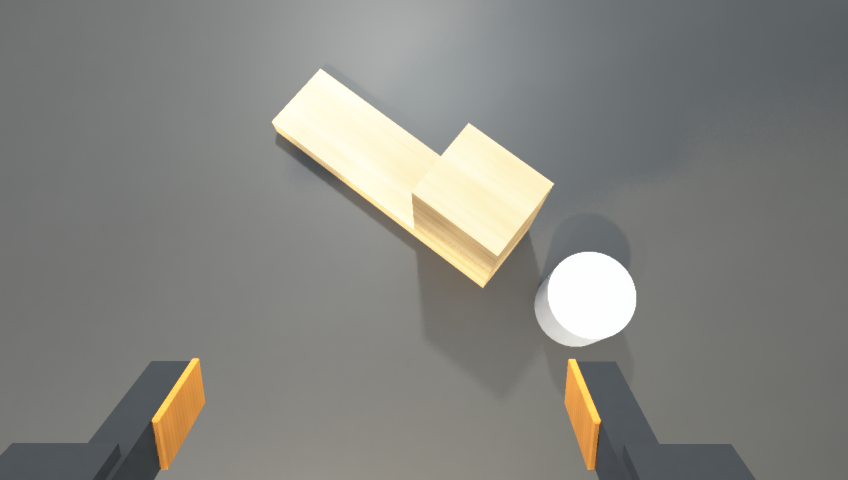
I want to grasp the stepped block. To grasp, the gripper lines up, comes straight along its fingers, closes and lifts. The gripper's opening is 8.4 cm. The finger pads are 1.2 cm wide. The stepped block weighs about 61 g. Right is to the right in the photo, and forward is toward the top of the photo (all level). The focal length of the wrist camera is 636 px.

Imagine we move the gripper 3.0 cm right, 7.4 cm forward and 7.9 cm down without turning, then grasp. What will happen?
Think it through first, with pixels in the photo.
Open fingertips: (369, 191) and (590, 191)
Their height above the table: 4.2 cm
Way in: clear.
The fingers overlap it by 2.6 cm from their tips.
Width at the pads: 4.9 cm
Once gripped, the pads press on it head-on.
Weight: about 61 g
Center of mass: (444, 194)
The pads can hold that.
Answer: It's held firmly, and lifts cleanly.

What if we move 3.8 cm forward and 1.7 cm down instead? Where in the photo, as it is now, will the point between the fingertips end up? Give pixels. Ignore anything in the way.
(390, 240)

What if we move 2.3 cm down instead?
(390, 384)

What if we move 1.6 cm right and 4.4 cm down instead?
(447, 386)

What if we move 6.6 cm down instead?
(397, 389)
